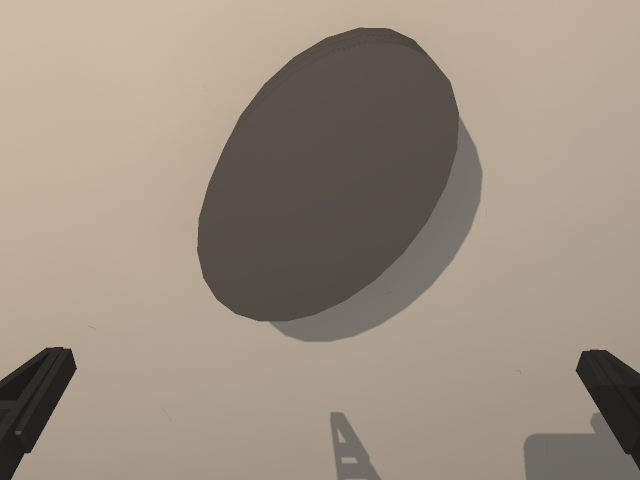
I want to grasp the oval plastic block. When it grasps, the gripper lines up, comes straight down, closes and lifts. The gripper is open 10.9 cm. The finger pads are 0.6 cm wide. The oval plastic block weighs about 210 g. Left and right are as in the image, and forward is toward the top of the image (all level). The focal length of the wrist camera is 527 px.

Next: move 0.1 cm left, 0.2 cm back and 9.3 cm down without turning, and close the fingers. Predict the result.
It's held firmly, and lifts cleanly.

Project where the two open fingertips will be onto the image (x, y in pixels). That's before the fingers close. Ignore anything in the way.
(173, 187) and (466, 190)

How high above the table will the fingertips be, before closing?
2.3 cm

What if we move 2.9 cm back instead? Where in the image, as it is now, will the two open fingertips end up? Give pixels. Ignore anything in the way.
(102, 446) and (549, 447)

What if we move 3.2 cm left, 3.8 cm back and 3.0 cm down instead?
(36, 385) and (398, 386)

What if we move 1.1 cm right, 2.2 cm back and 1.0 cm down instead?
(154, 394) and (582, 395)

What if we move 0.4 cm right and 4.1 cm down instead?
(145, 258) and (528, 261)

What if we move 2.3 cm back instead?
(97, 431) and (554, 432)

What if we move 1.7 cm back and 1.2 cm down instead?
(109, 377) and (541, 379)

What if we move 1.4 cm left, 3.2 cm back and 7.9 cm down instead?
(141, 276) and (430, 278)
